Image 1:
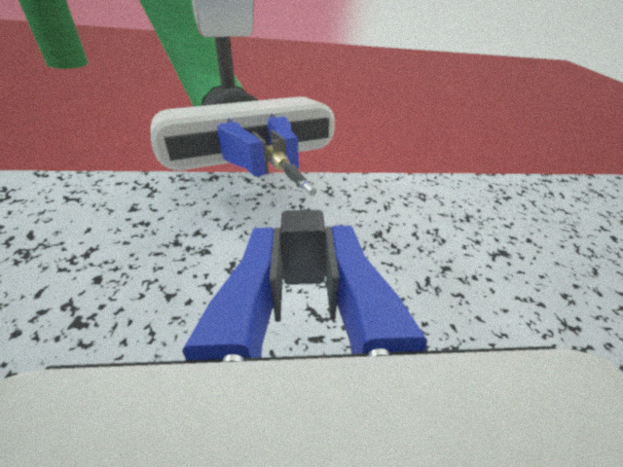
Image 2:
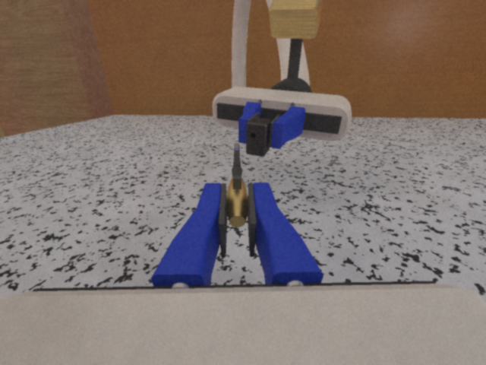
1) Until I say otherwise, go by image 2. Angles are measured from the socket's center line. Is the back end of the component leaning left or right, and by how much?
Right, 21°
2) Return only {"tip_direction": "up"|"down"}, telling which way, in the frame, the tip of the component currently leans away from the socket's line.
{"tip_direction": "up"}
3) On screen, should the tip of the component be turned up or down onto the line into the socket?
down
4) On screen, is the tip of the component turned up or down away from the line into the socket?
up
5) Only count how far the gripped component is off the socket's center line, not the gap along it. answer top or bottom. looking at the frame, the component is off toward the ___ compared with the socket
top
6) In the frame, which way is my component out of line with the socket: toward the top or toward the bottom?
top
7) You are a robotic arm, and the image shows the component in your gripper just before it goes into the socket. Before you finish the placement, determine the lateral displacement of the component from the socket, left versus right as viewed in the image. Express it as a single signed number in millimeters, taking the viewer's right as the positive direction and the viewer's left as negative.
-3 mm
